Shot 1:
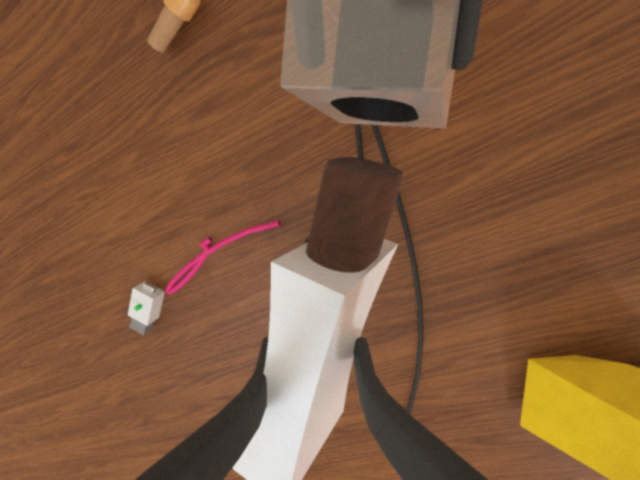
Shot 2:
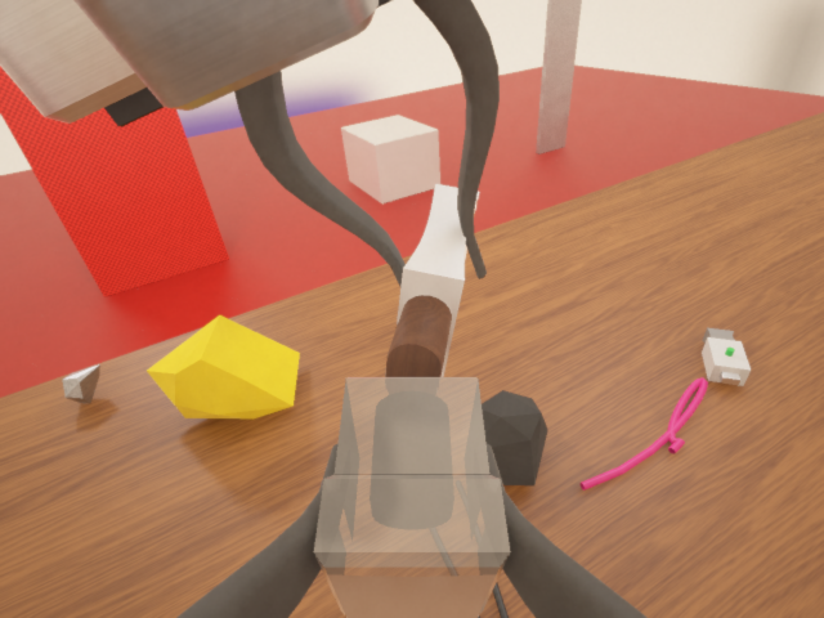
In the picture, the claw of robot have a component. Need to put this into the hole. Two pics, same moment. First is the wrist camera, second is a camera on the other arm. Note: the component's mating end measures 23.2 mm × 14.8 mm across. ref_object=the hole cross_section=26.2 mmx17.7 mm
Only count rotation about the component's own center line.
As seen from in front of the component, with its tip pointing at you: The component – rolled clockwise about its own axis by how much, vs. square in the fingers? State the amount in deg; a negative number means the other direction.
28
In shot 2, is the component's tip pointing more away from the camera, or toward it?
toward
